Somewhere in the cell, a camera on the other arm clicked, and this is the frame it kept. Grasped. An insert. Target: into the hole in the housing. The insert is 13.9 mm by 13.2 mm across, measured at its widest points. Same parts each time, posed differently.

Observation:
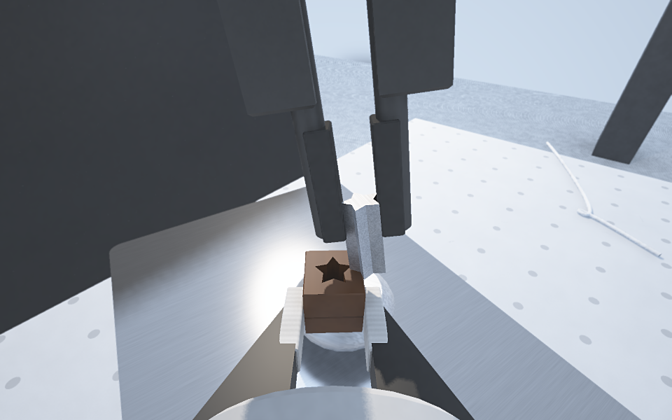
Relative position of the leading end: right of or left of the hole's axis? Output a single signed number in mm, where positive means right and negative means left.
13.5
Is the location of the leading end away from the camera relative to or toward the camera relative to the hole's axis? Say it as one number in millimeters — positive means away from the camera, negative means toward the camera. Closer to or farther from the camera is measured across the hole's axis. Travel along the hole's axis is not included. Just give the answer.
1.5
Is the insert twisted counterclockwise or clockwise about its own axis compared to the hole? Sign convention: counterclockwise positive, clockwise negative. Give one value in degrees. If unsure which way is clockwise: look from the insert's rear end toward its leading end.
15.5
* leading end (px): [368, 267]
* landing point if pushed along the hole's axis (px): [368, 269]
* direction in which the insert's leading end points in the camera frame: [0.14, 0.87, 0.47]

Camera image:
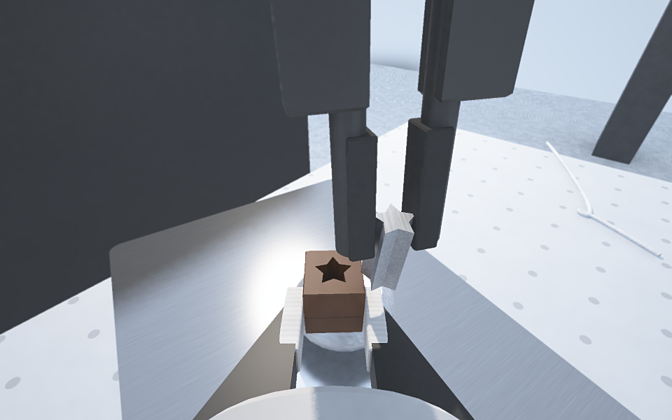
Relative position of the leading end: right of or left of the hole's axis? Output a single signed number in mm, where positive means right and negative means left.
17.4
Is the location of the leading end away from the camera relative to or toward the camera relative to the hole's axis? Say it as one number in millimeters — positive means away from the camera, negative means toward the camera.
-4.1
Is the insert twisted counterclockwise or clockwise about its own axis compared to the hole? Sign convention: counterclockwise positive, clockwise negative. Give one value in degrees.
2.6
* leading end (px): [380, 276]
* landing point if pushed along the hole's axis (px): [379, 282]
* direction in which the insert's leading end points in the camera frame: [-0.07, 0.74, 0.67]

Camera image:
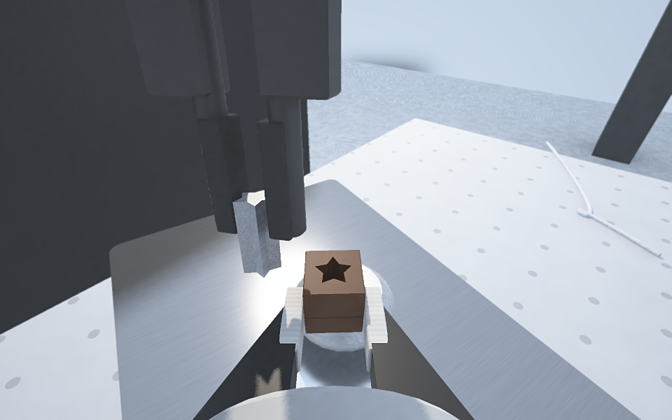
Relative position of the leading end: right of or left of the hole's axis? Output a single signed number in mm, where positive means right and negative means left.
-26.4
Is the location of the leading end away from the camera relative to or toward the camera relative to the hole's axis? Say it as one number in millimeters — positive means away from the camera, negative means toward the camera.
4.9
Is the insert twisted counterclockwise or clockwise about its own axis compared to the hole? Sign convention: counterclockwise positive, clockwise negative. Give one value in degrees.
-23.0
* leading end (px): [262, 266]
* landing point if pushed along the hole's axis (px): [263, 268]
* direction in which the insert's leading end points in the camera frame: [0.00, 0.90, 0.44]

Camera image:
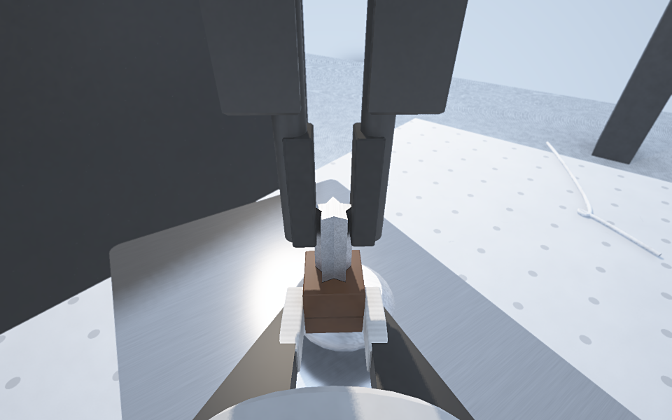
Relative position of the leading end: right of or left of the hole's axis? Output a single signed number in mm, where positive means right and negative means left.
0.0
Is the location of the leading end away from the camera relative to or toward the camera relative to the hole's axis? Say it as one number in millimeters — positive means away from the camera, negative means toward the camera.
0.0
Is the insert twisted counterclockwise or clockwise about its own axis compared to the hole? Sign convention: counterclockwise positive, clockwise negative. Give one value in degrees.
0.0
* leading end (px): [333, 270]
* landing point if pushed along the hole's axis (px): [333, 270]
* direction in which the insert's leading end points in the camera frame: [-0.01, 0.81, 0.58]

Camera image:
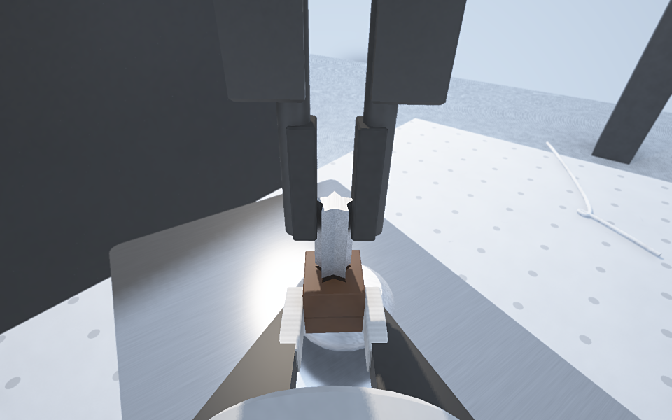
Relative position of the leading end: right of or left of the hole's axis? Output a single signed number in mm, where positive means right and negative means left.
-0.1
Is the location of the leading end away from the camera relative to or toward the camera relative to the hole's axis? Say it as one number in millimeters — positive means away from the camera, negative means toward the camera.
0.0
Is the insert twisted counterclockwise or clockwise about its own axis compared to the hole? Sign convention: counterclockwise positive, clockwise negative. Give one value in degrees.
-0.5
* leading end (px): [333, 267]
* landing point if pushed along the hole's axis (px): [333, 270]
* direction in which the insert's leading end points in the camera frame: [-0.02, 0.84, 0.53]

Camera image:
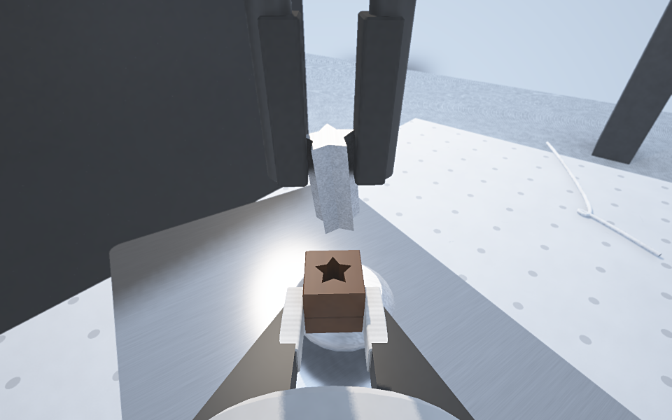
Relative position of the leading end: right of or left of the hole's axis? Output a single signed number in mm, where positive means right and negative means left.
1.6
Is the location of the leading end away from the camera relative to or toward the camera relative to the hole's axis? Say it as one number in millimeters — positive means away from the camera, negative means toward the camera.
-5.7
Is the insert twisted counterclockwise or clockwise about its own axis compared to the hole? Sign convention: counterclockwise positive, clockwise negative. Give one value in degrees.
1.1
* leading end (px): [338, 219]
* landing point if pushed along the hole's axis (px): [337, 281]
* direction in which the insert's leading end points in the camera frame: [0.10, 0.75, 0.65]
